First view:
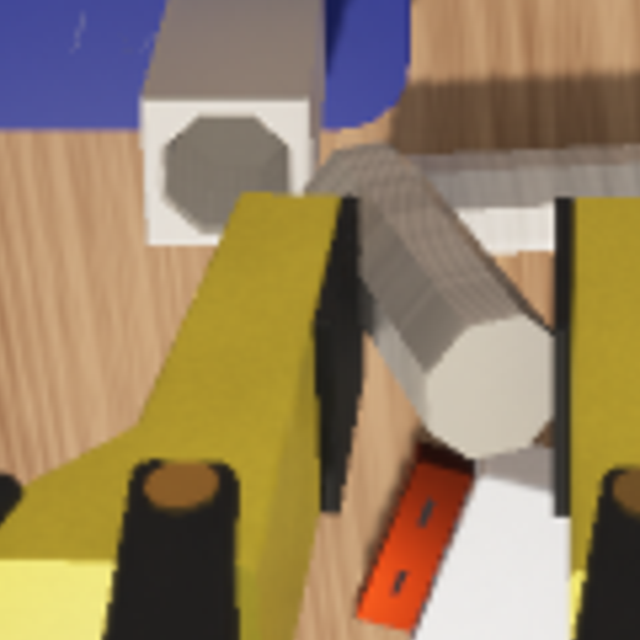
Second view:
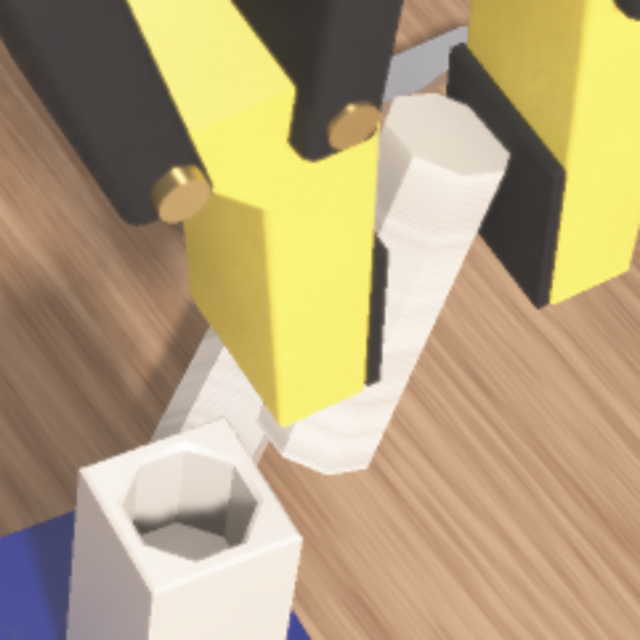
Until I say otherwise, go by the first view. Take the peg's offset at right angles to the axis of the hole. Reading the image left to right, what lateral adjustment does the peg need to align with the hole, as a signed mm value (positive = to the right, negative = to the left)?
-12.7 mm

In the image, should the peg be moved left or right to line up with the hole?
Left

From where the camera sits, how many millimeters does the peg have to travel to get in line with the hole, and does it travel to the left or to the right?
12.7 mm, to the left

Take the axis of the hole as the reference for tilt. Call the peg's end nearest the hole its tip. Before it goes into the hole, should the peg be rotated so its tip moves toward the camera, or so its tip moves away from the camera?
It should be rotated so its tip moves toward the camera.

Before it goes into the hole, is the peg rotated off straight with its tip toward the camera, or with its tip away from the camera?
It's rotated with its tip away from the camera.

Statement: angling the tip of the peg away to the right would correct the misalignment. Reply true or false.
true

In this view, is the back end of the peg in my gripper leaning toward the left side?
No

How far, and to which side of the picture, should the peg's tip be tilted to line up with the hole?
17° to the right
